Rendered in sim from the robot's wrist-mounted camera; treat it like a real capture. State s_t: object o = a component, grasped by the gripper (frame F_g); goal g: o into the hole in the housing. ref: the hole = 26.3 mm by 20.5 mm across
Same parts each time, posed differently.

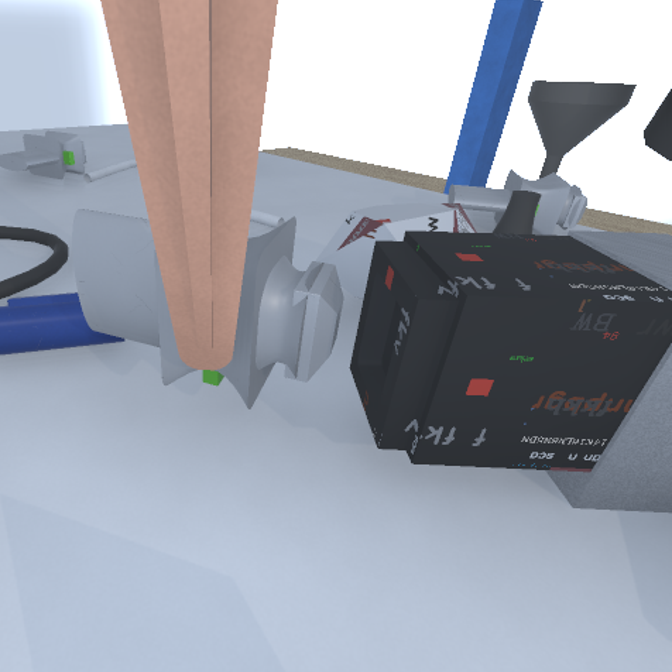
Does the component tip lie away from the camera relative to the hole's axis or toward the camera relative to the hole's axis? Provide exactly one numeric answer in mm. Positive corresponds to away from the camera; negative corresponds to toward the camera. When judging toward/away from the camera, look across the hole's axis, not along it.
1.8
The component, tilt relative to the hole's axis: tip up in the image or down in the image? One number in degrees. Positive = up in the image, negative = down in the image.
-10
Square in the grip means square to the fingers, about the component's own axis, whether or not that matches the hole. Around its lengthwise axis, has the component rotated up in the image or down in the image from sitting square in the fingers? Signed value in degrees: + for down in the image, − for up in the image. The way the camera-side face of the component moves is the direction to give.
-15
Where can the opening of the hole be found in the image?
(376,341)
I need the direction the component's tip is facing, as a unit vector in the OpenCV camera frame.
[0.92, 0.22, -0.31]

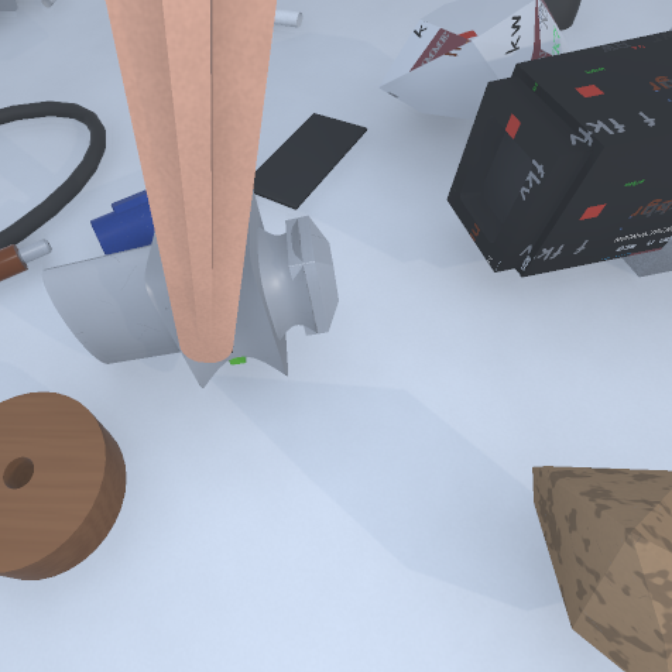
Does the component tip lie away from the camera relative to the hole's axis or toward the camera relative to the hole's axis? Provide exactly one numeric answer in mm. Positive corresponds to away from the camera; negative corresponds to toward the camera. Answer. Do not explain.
-13.2
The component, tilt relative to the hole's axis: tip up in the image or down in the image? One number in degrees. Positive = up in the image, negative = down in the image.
0
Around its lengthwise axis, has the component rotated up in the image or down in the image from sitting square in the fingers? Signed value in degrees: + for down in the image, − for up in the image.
1
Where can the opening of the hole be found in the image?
(491,182)
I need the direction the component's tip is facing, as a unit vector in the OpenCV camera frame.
[0.96, -0.16, -0.25]

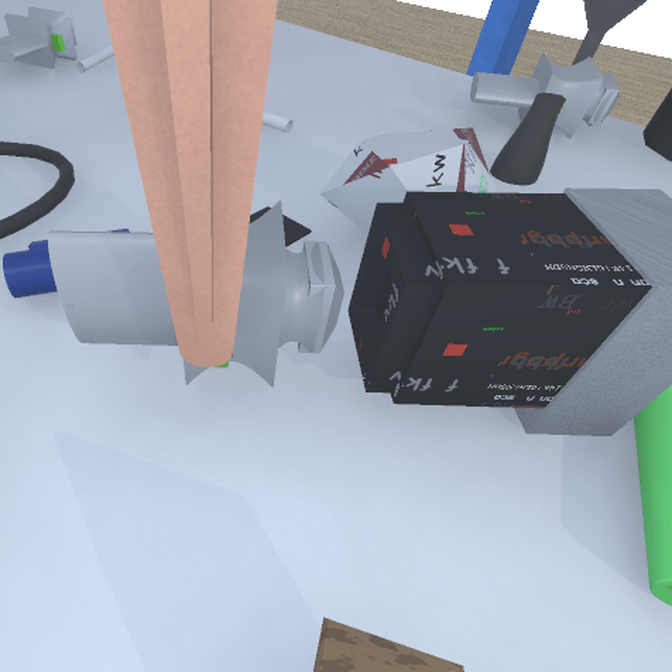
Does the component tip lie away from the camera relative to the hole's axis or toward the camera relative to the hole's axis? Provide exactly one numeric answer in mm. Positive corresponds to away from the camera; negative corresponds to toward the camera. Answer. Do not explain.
0.0
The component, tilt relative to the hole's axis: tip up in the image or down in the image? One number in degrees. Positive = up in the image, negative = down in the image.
0
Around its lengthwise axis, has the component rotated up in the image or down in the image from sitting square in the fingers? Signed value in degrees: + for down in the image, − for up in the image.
0
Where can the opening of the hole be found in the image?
(371,299)
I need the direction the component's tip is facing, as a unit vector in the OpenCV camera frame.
[1.00, 0.03, -0.03]
